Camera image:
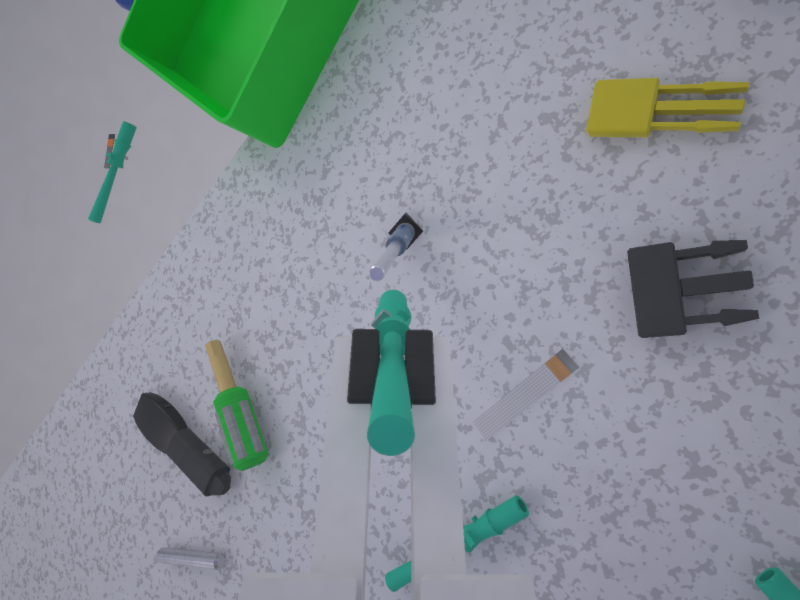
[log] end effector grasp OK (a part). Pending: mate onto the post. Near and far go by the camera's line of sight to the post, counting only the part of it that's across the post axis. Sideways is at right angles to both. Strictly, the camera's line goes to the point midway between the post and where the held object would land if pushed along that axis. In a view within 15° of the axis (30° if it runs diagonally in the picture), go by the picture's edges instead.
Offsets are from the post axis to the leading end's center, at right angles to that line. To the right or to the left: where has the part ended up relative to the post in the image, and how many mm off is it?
To the right, 9.6 mm
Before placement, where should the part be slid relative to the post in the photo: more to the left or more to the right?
It should be slid more to the left.
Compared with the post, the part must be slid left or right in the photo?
Left
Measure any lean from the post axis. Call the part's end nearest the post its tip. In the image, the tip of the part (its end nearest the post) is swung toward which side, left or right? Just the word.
left
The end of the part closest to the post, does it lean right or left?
It leans left.
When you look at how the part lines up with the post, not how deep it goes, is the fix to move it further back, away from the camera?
No
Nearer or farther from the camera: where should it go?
nearer
